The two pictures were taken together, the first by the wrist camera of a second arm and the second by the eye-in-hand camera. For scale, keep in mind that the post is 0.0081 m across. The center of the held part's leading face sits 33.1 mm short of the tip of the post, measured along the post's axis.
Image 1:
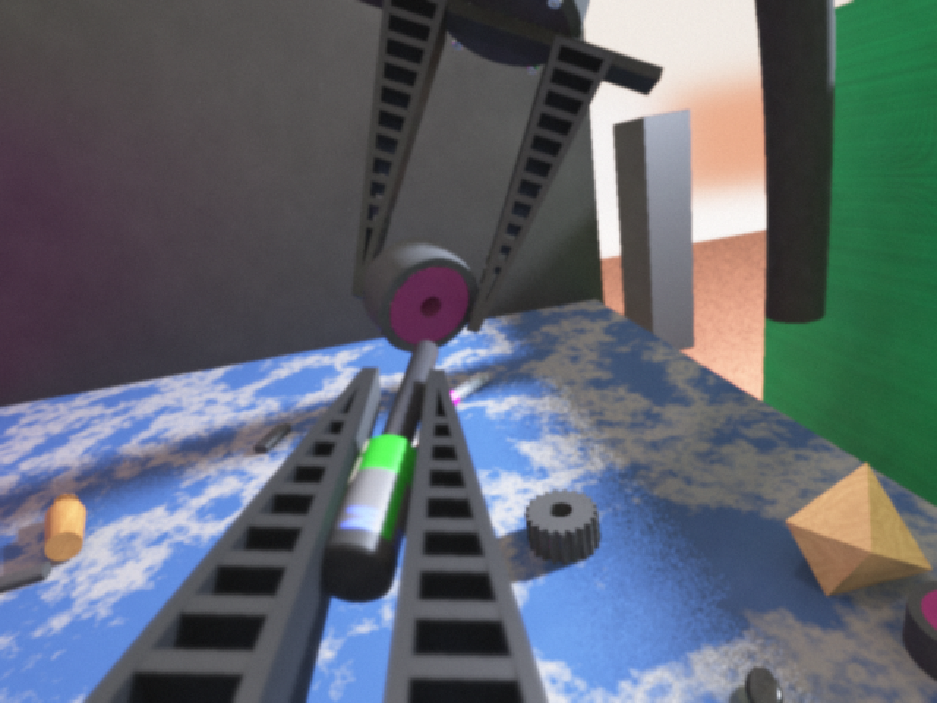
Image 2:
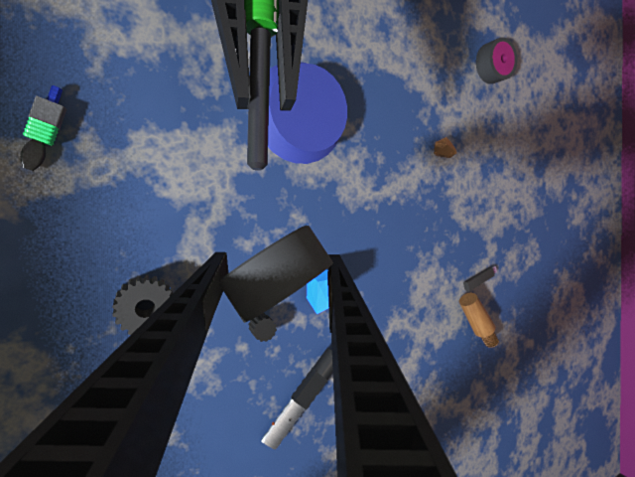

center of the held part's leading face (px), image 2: [264, 253]
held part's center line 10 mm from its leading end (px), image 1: [419, 295]
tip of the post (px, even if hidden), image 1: [427, 349]
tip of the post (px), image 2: [257, 169]
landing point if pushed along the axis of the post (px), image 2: [266, 169]
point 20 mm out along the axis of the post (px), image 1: [435, 324]
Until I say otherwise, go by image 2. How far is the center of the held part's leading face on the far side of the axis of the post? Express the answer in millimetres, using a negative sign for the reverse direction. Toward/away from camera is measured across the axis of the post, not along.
-1
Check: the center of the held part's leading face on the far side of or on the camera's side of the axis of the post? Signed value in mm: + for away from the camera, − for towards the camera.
-1
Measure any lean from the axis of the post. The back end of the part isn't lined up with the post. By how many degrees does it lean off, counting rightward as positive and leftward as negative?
+34°
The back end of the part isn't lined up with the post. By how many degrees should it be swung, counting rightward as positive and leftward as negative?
-34°
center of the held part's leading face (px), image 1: [430, 307]
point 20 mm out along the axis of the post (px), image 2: [255, 219]
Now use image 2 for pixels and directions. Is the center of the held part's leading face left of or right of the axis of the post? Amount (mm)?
4 mm right
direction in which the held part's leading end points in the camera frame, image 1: [0.48, 0.52, -0.71]
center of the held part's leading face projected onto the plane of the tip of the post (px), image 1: [416, 345]
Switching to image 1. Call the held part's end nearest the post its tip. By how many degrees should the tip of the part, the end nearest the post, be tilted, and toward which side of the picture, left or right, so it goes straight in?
34° to the left
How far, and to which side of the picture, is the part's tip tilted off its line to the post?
34° to the right
